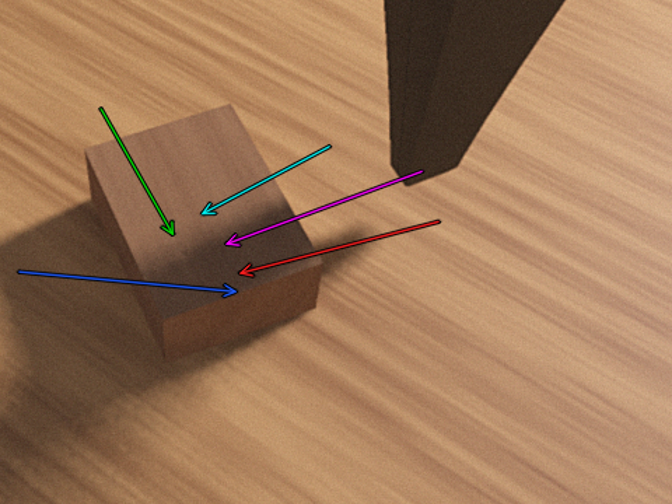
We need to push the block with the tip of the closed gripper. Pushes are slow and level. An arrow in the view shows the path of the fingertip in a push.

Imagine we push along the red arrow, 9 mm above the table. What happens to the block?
It slides, and turns clockwise by about 30° (seen from above).
